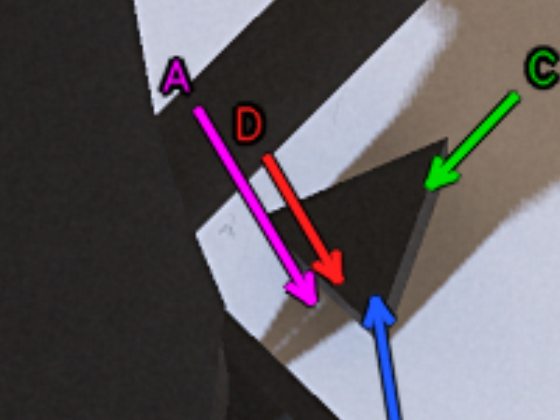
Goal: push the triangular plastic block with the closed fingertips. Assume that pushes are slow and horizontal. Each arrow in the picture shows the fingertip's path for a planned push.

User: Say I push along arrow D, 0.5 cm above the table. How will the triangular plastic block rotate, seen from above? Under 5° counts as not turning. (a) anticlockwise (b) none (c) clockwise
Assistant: a
